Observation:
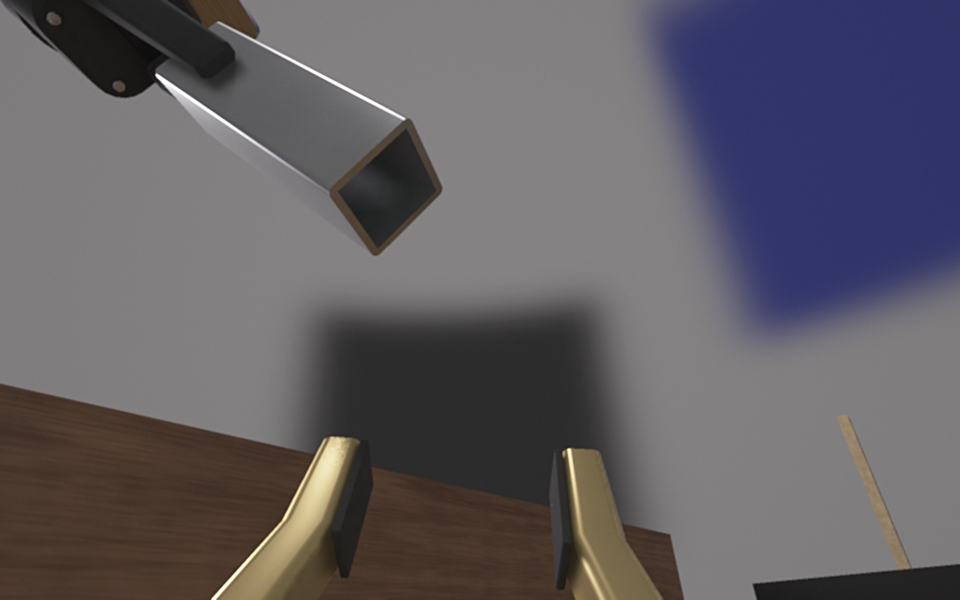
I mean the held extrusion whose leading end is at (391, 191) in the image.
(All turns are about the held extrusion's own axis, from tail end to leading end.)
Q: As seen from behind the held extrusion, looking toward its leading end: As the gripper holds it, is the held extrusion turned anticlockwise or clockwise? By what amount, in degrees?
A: 0.0°
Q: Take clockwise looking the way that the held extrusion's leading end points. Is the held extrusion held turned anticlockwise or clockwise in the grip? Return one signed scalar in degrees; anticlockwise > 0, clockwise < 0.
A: 0.0
